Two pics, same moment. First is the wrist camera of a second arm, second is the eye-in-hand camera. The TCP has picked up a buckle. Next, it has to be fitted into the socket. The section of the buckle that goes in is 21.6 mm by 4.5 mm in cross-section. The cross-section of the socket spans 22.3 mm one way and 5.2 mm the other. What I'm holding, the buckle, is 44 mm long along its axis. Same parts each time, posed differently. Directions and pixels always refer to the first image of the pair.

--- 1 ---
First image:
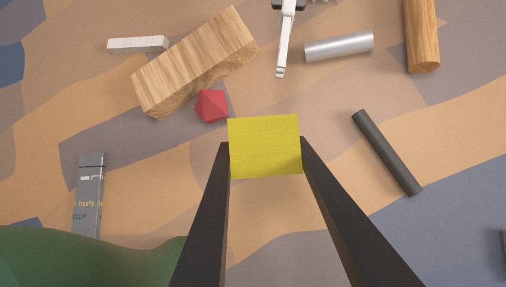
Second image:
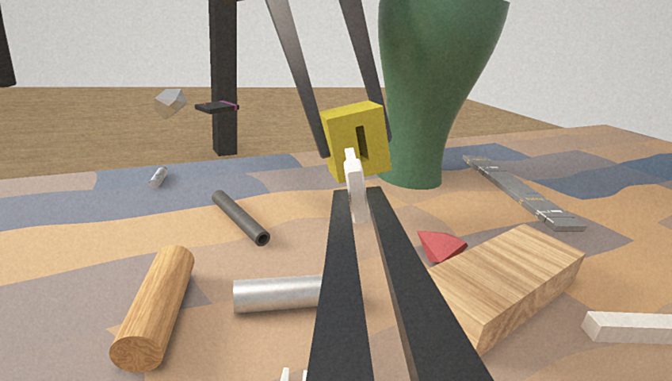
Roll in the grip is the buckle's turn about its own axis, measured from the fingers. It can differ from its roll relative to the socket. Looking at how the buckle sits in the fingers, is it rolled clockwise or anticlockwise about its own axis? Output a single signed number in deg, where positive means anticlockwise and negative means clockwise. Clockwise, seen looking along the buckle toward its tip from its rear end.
5

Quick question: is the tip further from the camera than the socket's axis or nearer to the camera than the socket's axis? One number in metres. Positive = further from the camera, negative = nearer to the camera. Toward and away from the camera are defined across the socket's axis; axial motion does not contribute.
0.0032

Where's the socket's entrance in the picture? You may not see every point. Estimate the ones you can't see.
[258, 123]

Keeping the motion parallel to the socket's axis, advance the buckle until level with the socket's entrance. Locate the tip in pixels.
[284, 121]

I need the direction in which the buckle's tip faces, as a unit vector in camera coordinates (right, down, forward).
[-0.13, 0.99, -0.10]

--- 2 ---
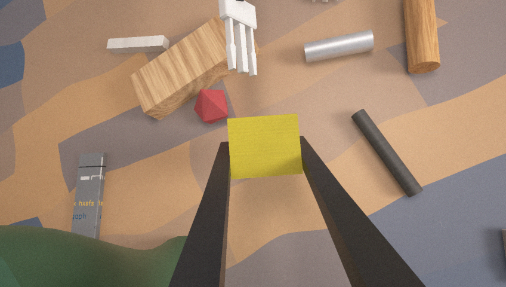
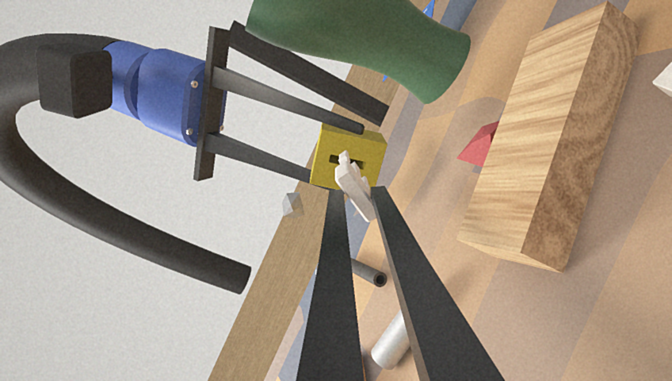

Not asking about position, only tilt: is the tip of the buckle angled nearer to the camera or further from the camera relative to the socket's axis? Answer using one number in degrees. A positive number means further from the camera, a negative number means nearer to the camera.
0

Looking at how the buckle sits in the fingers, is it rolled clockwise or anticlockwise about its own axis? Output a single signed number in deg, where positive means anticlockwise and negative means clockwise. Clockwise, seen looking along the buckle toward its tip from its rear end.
31

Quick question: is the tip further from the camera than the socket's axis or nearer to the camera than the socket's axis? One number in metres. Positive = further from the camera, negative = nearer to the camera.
0.0001

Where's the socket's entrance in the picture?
[258, 123]

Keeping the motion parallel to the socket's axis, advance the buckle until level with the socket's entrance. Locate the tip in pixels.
[247, 124]

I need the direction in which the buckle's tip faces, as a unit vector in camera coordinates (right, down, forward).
[0.08, 0.99, -0.10]

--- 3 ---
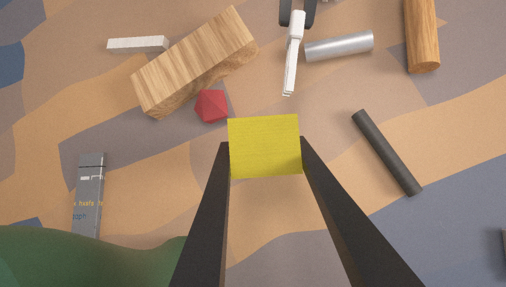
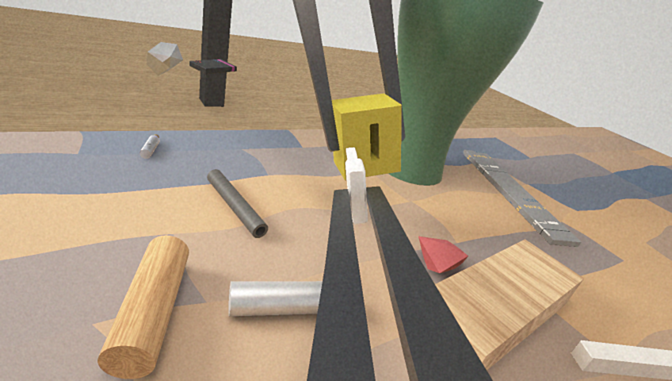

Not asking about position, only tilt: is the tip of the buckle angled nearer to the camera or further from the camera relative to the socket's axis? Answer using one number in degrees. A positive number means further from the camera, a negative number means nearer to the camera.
5

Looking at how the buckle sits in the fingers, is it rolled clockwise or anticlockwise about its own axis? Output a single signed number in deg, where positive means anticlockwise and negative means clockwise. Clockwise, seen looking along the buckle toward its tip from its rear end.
0

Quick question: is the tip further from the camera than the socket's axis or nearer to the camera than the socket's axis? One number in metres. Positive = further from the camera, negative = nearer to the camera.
0.0062

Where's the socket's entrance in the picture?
[258, 123]

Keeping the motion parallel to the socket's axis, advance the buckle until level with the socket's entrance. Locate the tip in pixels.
[289, 122]

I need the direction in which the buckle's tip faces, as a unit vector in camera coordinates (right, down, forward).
[-0.12, 0.99, 0.00]

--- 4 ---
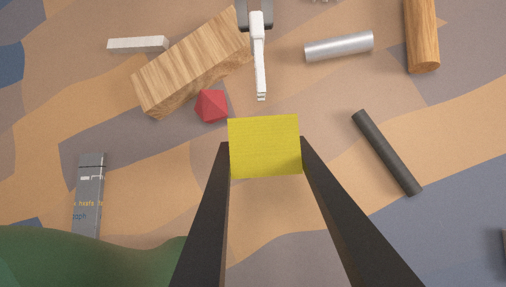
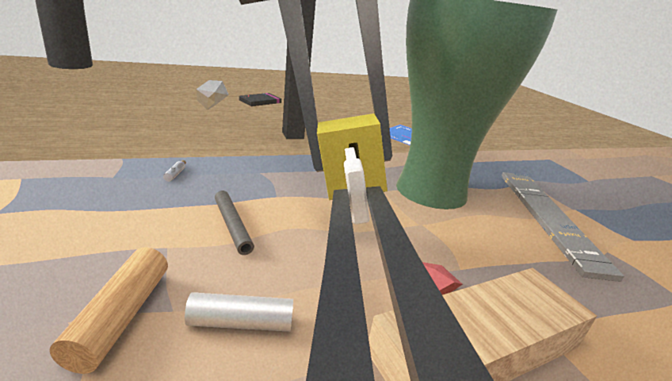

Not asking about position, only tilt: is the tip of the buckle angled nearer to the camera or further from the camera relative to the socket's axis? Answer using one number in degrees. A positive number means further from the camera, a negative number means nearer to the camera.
0

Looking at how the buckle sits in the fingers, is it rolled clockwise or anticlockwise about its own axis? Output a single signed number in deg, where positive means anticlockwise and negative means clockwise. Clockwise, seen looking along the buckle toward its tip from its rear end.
4

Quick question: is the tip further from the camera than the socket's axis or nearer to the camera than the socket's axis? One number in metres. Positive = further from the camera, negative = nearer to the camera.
-0.0024

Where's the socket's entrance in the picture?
[258, 123]

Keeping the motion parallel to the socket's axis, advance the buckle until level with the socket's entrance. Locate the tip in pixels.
[263, 121]

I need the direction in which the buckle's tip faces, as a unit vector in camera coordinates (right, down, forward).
[0.08, 0.99, -0.10]

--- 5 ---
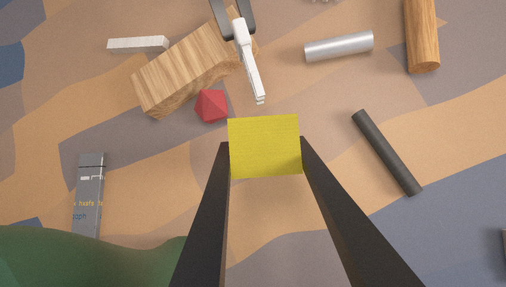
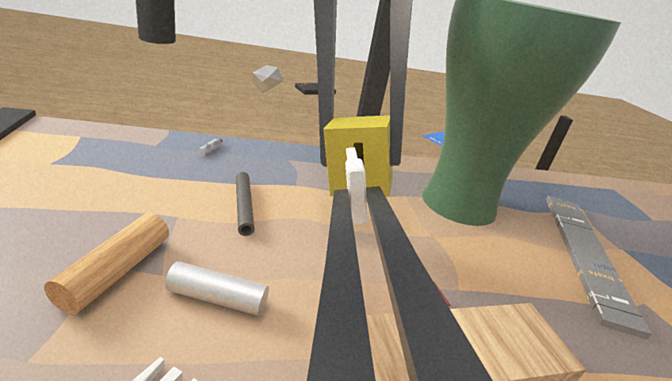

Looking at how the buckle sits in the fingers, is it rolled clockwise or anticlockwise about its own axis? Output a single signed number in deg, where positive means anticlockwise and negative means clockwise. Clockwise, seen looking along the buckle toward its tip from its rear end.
0

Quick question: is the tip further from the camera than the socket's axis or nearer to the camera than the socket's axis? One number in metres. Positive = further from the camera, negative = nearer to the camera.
-0.0016

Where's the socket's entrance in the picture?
[258, 123]

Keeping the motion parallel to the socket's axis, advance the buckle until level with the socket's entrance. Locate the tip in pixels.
[262, 122]

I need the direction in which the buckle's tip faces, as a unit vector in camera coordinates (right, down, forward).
[0.29, 0.95, -0.11]

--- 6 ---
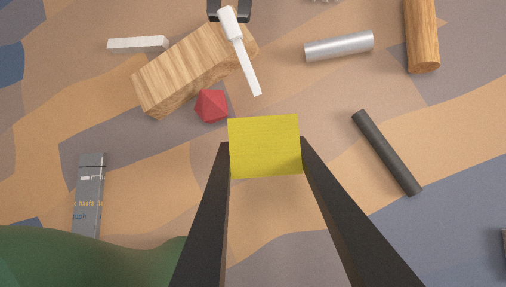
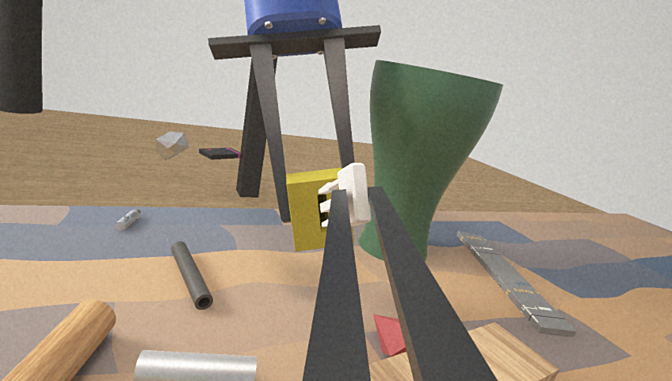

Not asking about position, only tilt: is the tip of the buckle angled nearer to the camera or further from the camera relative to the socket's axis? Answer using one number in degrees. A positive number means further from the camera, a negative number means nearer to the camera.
23

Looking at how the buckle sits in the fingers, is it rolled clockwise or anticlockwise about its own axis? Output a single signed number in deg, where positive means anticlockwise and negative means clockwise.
1

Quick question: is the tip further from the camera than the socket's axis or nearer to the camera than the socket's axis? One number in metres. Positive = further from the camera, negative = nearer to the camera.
-0.0073

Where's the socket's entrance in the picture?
[258, 123]

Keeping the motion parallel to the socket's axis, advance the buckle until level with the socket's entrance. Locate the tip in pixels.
[259, 120]

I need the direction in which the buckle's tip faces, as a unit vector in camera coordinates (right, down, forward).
[0.37, 0.89, 0.27]
